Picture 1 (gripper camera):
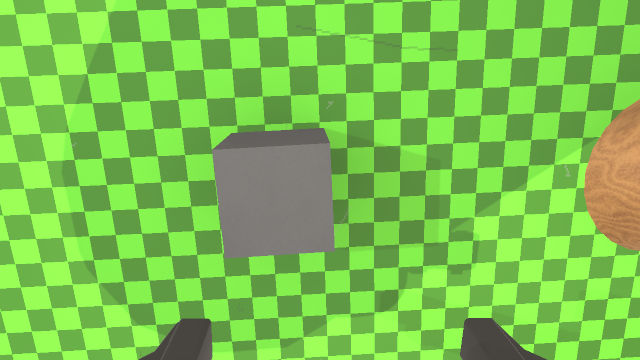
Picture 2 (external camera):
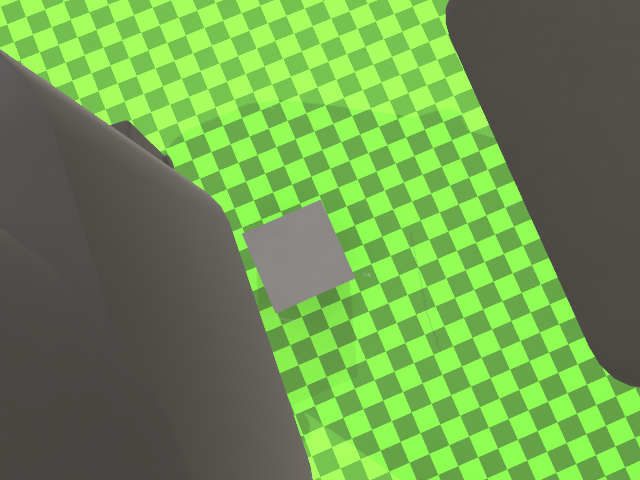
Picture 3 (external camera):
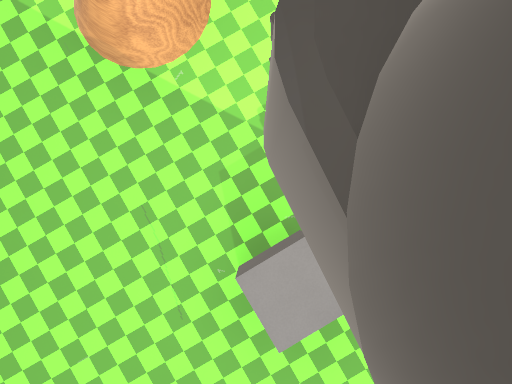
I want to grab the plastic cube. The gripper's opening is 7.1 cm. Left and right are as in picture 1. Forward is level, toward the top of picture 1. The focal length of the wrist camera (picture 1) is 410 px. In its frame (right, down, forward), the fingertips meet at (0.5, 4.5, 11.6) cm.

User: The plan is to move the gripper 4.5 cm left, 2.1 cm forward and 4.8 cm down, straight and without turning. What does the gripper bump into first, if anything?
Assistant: The plastic cube

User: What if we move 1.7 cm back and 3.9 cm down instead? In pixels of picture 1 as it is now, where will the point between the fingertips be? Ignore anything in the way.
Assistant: (329, 312)

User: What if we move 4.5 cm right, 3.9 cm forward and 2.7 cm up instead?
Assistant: (577, 249)

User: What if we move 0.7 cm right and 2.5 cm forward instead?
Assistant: (366, 254)
